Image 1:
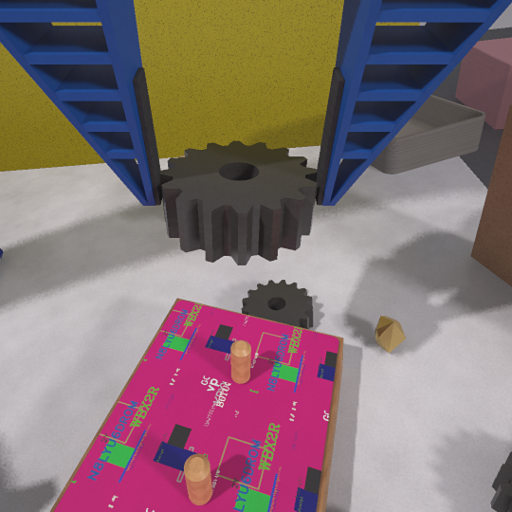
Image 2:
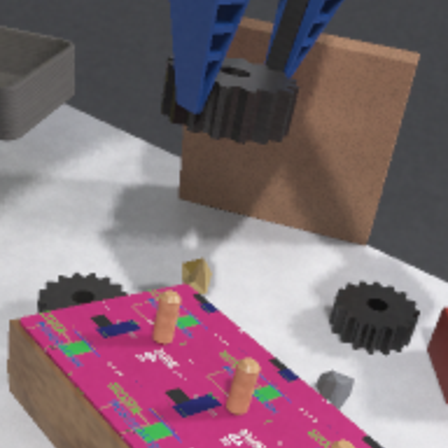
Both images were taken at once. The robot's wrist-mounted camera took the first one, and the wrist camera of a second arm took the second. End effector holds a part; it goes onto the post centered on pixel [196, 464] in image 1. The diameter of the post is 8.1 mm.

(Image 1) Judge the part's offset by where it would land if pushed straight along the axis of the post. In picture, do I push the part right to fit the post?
No
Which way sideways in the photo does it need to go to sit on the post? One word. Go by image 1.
left
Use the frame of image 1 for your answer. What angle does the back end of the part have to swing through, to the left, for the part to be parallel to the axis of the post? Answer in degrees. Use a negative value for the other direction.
0
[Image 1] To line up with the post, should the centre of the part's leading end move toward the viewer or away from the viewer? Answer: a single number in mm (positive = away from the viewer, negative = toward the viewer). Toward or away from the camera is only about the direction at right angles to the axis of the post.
-35
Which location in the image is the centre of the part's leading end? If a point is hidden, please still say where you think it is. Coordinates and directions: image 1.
(238, 218)
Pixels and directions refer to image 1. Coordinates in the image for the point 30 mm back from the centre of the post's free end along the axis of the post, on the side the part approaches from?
(189, 413)
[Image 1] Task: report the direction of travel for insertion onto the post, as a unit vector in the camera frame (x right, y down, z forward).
[0.00, 0.80, 0.60]
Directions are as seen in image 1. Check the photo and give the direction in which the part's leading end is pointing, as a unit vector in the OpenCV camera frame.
[-0.01, 0.82, 0.57]
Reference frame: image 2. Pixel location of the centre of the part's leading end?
(224, 121)
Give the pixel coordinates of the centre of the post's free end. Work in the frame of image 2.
(249, 361)
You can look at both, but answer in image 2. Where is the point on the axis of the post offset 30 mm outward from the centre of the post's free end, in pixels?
(272, 284)
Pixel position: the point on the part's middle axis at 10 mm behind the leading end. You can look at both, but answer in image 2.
(230, 87)
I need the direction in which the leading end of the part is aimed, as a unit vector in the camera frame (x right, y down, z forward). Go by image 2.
[-0.18, 0.78, 0.60]
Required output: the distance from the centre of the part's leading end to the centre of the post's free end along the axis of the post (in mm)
66
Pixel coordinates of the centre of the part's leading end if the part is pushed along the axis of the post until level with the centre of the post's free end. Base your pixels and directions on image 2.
(185, 303)
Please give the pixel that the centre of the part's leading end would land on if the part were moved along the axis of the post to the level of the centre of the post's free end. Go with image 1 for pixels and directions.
(238, 362)
